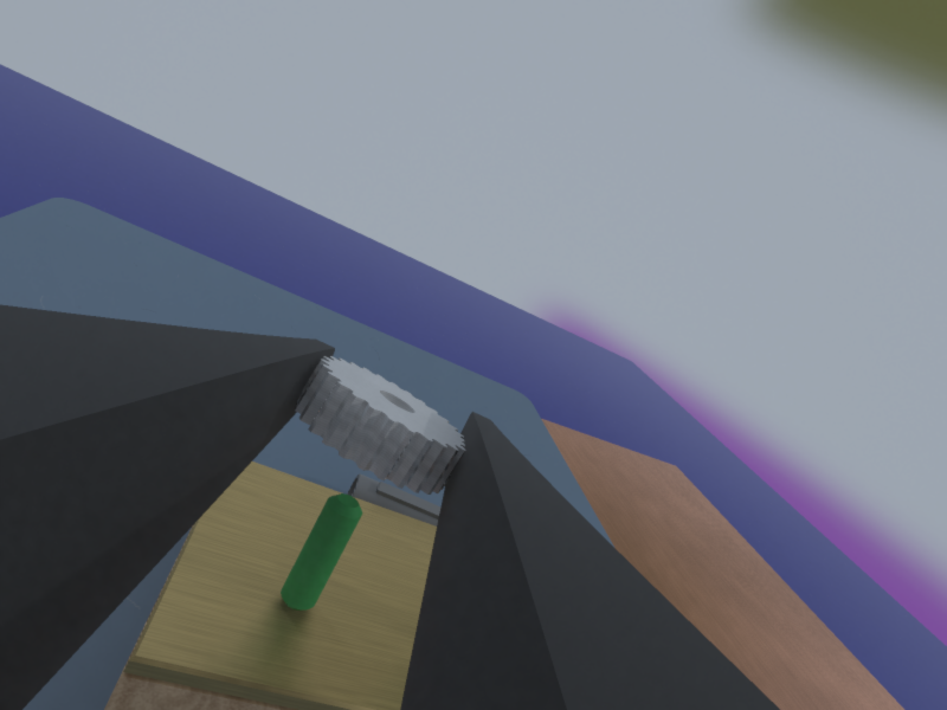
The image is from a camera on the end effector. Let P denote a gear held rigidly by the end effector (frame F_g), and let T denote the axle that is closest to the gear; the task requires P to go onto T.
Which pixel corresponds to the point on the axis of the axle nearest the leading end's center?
(379,441)
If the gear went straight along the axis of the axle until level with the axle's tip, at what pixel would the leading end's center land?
(339,504)
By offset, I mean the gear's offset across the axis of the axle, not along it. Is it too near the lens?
Yes
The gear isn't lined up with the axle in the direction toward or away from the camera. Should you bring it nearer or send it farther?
Farther
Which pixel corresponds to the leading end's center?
(371,443)
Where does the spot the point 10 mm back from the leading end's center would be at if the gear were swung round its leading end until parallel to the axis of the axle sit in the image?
(389,407)
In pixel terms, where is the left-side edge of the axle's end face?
(337,495)
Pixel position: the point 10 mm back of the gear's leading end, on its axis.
(392,408)
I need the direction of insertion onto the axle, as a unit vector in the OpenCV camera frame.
[-0.47, 0.88, 0.13]
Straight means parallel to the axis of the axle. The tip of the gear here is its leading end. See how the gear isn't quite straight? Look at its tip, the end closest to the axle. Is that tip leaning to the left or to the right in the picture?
Left
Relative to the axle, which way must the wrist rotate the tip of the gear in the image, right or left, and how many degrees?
Right, 5 degrees
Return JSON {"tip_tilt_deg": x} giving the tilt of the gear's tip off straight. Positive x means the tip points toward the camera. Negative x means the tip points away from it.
{"tip_tilt_deg": 5}
